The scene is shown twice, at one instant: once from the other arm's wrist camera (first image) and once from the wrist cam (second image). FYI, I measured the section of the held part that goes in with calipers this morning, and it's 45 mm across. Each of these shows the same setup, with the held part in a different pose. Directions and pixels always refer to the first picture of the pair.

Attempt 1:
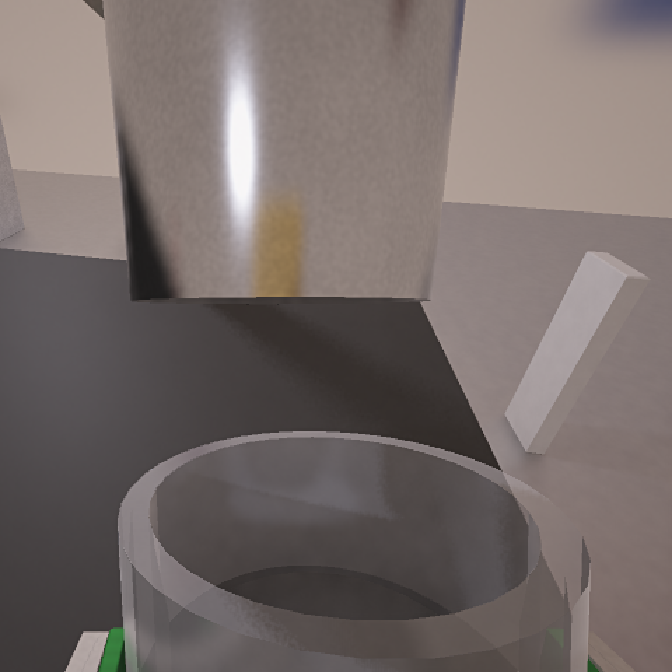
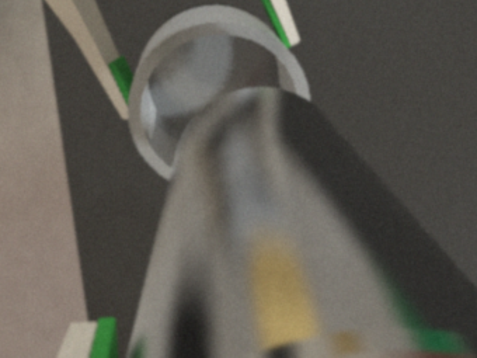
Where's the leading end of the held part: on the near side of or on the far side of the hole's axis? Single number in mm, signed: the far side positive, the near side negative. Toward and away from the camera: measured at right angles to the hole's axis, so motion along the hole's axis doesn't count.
5
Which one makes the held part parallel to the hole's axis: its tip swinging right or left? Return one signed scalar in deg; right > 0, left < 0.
2
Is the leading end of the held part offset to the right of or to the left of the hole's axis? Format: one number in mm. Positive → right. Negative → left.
-7
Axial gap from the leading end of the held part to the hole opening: 29 mm

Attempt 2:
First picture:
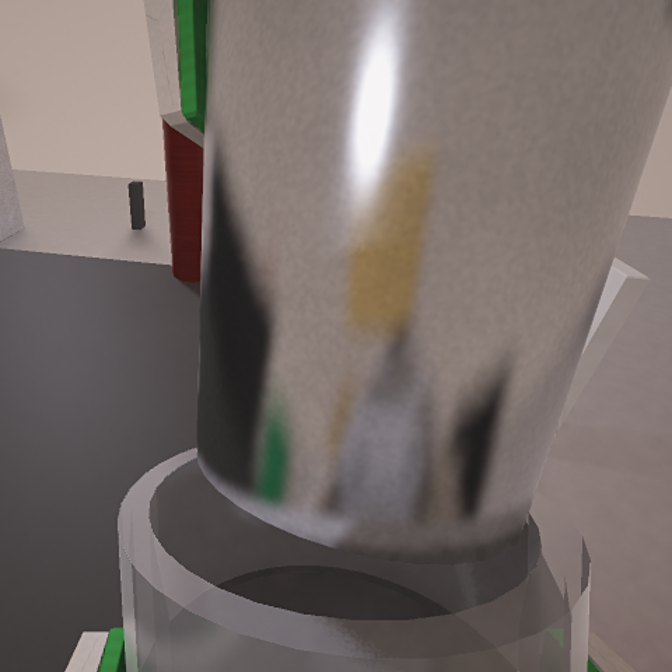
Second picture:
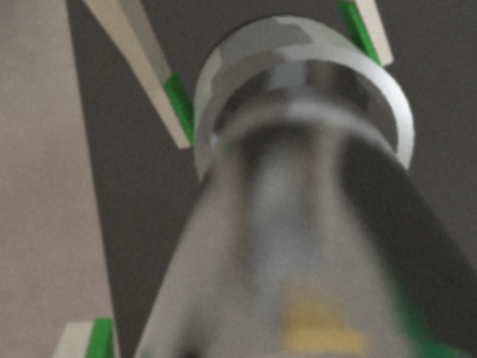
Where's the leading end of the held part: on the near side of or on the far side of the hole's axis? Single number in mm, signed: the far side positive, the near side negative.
2
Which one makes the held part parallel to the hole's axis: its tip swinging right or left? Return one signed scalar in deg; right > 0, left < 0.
9
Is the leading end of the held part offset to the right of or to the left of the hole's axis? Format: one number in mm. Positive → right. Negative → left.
3
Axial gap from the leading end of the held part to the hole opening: 4 mm

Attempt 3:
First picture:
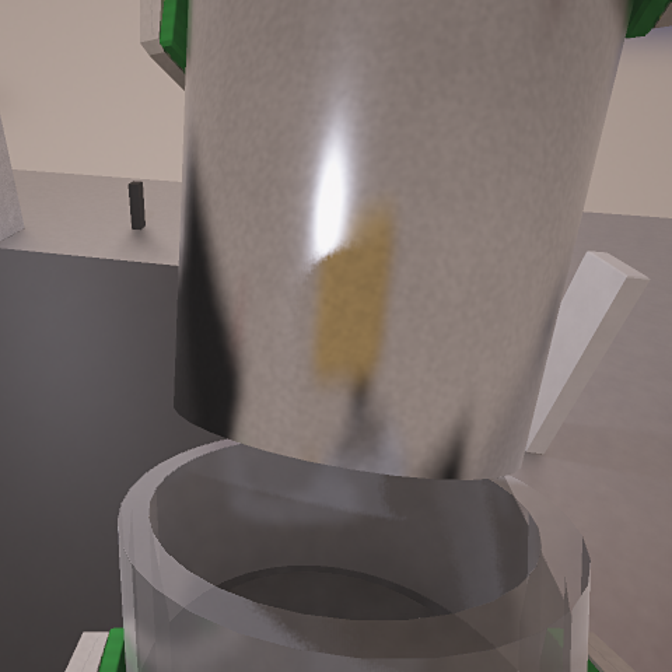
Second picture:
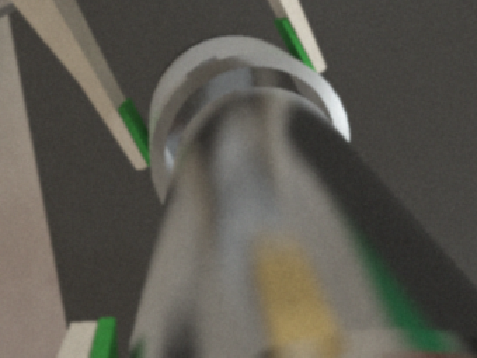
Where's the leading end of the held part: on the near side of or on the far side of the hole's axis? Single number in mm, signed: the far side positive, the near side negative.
-2
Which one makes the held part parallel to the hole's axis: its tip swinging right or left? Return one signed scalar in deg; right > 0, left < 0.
8
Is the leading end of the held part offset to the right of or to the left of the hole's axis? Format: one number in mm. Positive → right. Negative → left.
1
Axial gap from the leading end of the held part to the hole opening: 12 mm

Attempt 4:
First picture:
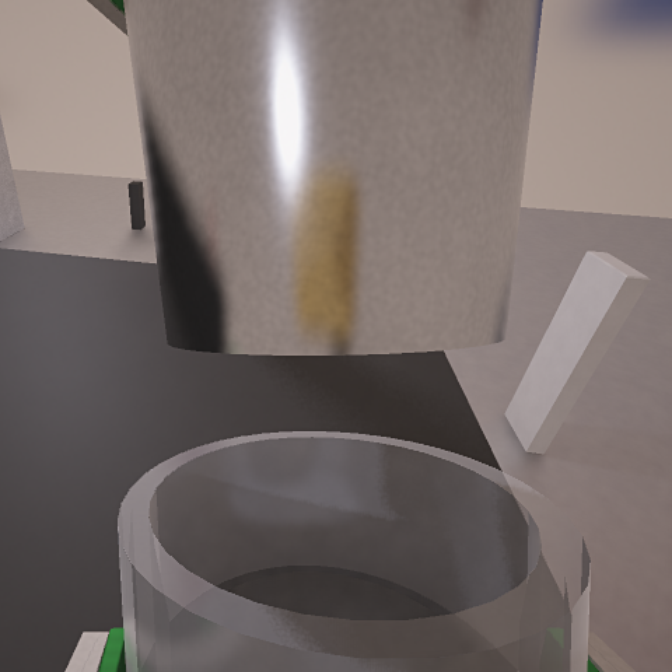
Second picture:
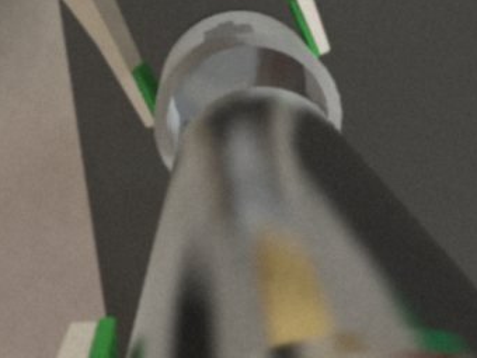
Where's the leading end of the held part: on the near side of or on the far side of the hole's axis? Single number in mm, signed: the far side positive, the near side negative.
0
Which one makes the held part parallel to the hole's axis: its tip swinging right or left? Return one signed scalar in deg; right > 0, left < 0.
0
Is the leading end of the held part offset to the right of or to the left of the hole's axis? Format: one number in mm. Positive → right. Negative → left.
0
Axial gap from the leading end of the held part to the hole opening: 24 mm
